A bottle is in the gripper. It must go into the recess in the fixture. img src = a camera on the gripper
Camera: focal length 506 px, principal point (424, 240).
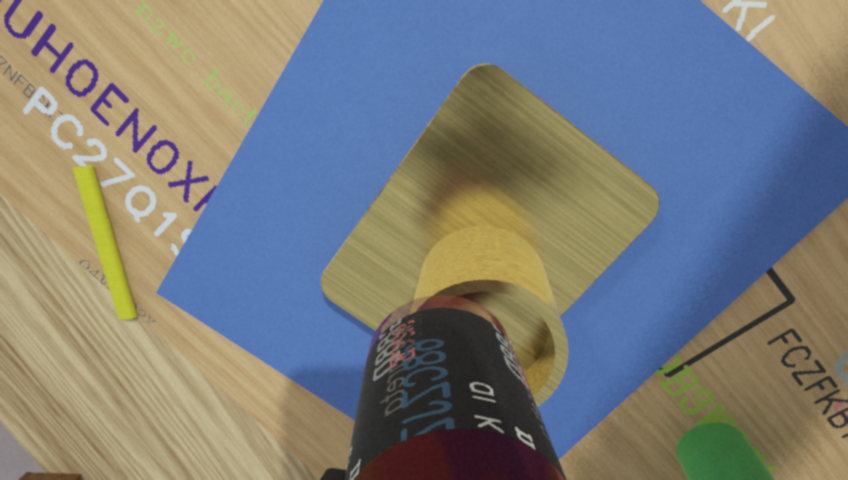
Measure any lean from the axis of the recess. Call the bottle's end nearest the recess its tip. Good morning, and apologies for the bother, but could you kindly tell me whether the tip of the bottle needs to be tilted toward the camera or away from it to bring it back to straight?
Toward
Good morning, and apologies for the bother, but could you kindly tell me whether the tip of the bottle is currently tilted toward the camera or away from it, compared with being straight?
Away
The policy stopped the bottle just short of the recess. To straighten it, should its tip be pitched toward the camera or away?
Its tip should be pitched toward the camera.
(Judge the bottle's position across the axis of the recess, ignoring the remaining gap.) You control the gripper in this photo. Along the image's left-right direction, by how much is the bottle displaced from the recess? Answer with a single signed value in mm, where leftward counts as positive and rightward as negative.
+11 mm
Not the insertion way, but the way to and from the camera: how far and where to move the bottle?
6 mm farther from the camera
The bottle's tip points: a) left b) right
a
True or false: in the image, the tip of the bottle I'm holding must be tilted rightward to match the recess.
True
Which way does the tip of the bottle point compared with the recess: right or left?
Left
